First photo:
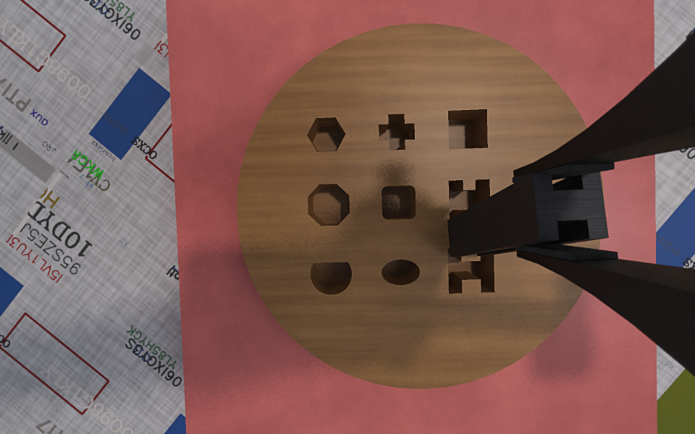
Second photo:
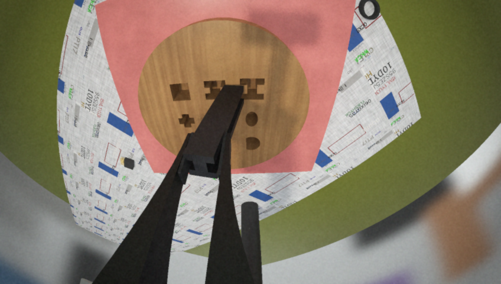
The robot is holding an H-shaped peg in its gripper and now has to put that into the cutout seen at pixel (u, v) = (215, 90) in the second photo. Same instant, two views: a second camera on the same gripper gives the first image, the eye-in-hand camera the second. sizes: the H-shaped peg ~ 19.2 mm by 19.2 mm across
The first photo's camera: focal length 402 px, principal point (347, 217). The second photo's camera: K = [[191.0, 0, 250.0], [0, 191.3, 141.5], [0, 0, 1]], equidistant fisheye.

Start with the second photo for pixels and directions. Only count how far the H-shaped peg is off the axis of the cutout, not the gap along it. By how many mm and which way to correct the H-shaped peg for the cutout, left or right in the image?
19.5 mm left
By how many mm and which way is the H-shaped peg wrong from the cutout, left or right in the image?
19.5 mm right
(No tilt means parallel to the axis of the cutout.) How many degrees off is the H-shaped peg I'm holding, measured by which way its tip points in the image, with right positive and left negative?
11°
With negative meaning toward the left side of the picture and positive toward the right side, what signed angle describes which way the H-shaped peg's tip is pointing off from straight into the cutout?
+11°
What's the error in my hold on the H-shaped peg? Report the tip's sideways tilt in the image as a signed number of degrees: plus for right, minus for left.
11°
